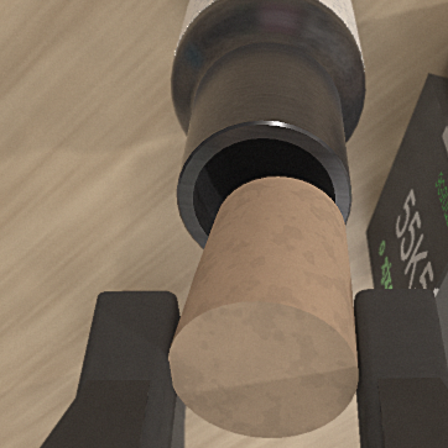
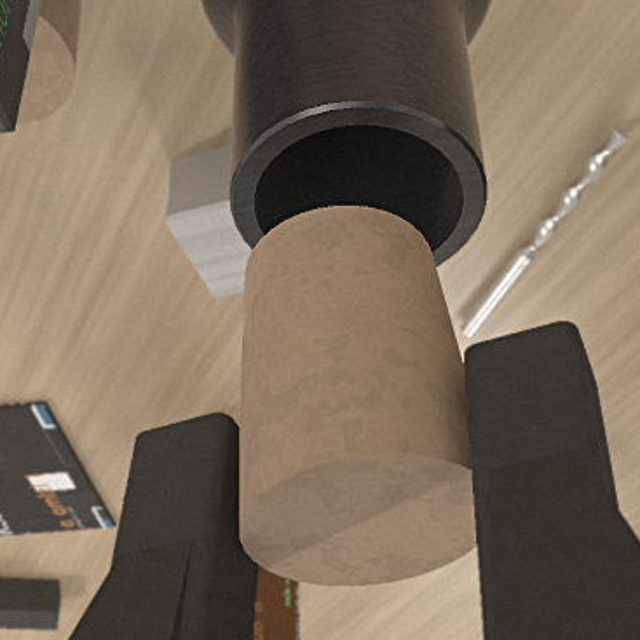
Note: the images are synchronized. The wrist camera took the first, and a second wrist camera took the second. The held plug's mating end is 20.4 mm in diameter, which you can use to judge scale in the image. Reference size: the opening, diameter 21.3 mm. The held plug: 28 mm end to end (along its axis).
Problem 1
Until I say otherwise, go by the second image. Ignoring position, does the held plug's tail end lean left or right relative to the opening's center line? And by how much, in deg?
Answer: 4° right
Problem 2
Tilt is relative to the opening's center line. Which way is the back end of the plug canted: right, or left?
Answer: It's canted right.
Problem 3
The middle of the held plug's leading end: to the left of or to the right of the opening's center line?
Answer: Left
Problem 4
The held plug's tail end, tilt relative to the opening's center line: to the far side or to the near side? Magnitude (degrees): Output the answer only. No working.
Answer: 1° to the near side
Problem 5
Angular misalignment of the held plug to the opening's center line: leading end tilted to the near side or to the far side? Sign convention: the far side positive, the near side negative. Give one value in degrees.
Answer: 1
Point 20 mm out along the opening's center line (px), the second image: (367, 364)
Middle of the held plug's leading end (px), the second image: (340, 275)
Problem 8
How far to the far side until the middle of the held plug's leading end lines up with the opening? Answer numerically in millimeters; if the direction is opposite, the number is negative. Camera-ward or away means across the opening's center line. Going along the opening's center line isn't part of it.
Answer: -1
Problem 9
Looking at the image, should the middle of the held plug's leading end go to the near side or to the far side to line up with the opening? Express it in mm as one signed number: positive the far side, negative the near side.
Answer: -1
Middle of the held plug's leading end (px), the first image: (280, 234)
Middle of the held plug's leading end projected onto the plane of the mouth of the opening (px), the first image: (280, 202)
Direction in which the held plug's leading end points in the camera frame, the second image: [-0.11, -0.81, 0.57]
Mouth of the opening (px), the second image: (359, 206)
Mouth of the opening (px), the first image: (264, 202)
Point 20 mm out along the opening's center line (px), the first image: (261, 285)
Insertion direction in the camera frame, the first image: [0.00, -0.65, 0.76]
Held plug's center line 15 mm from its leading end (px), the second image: (354, 398)
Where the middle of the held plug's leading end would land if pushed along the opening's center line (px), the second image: (337, 213)
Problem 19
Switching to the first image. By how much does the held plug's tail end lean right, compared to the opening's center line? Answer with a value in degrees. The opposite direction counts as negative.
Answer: -4
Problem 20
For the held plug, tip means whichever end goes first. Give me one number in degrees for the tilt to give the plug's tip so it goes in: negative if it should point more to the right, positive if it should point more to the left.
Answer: +4°
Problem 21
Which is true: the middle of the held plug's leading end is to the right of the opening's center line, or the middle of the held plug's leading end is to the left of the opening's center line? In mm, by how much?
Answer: 2 mm right
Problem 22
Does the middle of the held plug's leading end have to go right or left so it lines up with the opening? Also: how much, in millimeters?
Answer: 2 mm left
